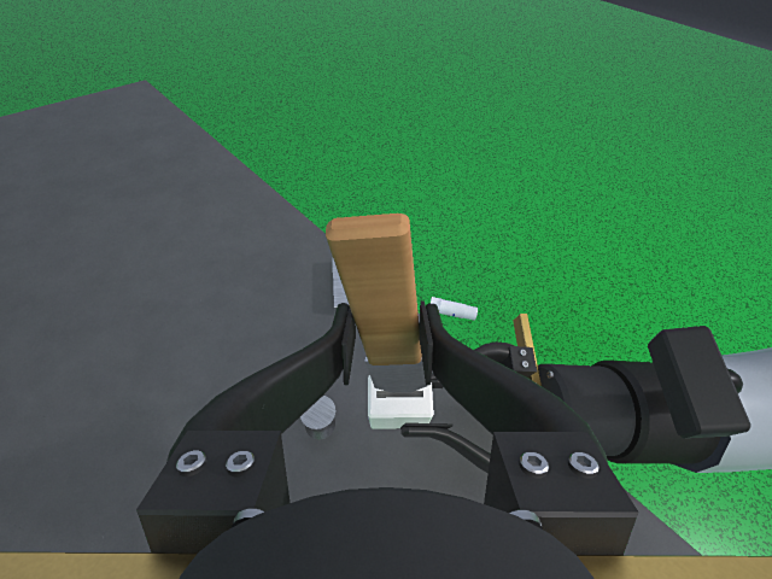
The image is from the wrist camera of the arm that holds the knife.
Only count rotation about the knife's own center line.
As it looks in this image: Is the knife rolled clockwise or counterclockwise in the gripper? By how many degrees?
0°
